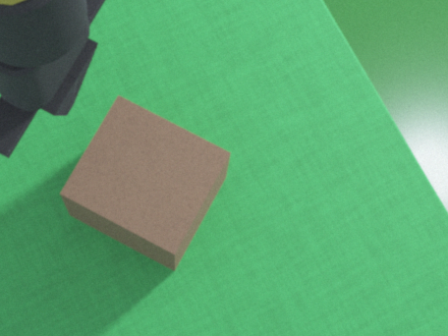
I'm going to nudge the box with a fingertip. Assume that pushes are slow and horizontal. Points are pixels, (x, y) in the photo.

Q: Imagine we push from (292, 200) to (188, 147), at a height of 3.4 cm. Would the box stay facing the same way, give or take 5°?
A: No.

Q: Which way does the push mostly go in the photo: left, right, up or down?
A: left
